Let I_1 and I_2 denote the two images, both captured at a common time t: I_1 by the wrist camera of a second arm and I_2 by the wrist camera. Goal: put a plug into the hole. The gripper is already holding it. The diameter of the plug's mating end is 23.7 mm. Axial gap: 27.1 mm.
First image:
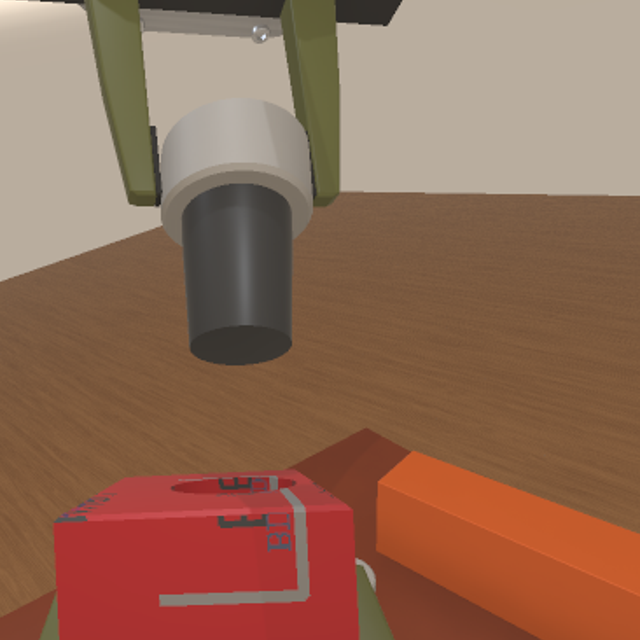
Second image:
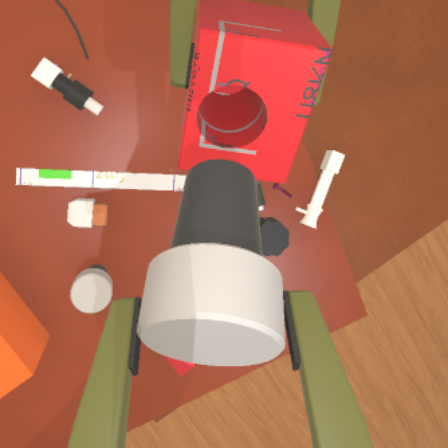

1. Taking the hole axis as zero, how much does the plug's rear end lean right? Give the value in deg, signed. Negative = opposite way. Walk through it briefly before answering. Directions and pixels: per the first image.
Tip at (240, 347)
30 mm back along its center line: (236, 219)
If it were straight, that would be at (232, 201)
The difference has a component of 3.1 px right
At about 4.74 px/mm, that's 3.1 / 4.74 = 0.7 mm
Its rear end leans asin(0.7 / 30) = 1° that way, so its tip points left
Answer: +1
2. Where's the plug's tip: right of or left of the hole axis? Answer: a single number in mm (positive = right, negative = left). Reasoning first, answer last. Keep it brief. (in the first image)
Tip at (240, 347), hole at (233, 484)
Gap along the axis ≈ 27.1 mm
Pushed straight in, it lands at (247, 479)
Its miss has a component of 14.3 px right
Scale that way ≈ 5.07 px/mm
Offset = 14.3 / 5.07 = 2.8 mm
Answer: +2.8
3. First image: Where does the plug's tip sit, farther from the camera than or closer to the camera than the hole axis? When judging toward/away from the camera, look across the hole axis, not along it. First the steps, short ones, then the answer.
The first image: tip at (240, 347), hole at (233, 484)
The second image: tip at (220, 182), hole at (231, 118)
Let g be the gap along the axis, d the offset away from the first image's camera, and s the offset to the right in the first image
s ≈ 2.8 mm
In the first image it looks 27.9 mm out along the axis: 0.99 g + 0.12 d = 27.9
In the second image it looks 18.5 mm out along the axis: 0.47 g + 0.84 d - 0.28 s = 18.5
Solving: g = 27.2 mm, d = 7.7 mm
Answer: farther
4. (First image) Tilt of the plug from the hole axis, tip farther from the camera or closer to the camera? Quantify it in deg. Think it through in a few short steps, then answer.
If it were straight, the plug would be seen about 98° from end-on
It's seen about 113° from end-on
Its rear end leans 113 - 98 = 15° farther from the camera, so its tip points closer to the camera
Answer: closer, 15°
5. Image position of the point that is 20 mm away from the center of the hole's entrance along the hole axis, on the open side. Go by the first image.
(227, 379)
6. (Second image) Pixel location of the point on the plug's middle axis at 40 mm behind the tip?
(211, 315)
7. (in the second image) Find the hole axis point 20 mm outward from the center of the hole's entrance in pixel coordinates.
(234, 149)
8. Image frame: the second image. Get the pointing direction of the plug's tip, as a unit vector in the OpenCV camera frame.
[0.10, -0.76, 0.64]
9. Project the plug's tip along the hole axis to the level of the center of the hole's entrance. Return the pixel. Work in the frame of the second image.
(218, 136)
